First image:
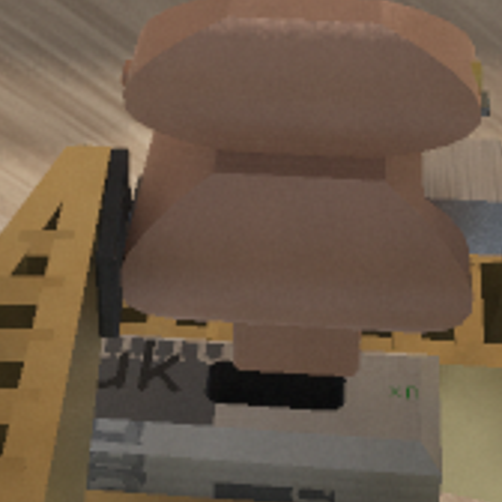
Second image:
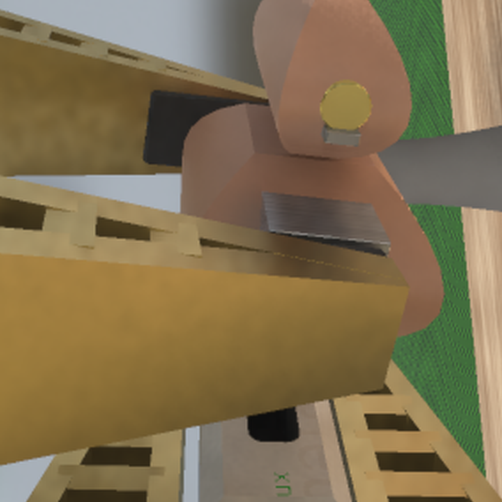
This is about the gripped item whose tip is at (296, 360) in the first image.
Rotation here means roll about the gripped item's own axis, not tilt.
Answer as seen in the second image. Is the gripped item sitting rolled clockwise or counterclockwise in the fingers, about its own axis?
clockwise
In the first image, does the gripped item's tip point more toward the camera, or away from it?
away
